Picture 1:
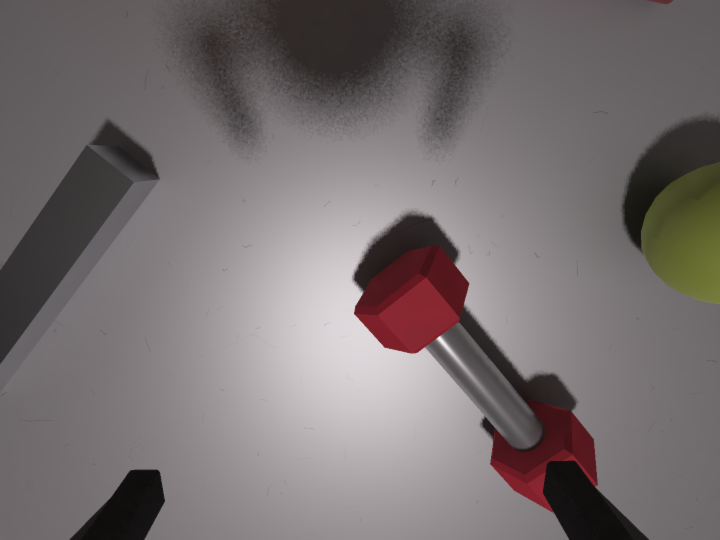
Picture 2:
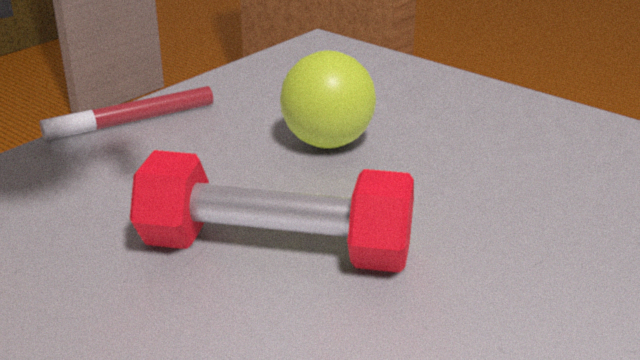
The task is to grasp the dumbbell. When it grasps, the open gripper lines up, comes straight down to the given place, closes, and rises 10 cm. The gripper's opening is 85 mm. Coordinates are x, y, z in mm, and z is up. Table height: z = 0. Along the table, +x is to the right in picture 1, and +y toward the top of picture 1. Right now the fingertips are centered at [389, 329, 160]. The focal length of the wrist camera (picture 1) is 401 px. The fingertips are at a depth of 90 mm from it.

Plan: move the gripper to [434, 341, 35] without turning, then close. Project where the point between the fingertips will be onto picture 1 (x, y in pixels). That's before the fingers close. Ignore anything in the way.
[440, 274]

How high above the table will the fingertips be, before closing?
35 mm

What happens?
It slips out as the fingers close.

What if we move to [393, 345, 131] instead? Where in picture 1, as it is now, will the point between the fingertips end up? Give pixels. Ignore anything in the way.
[369, 354]

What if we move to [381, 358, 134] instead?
[325, 318]
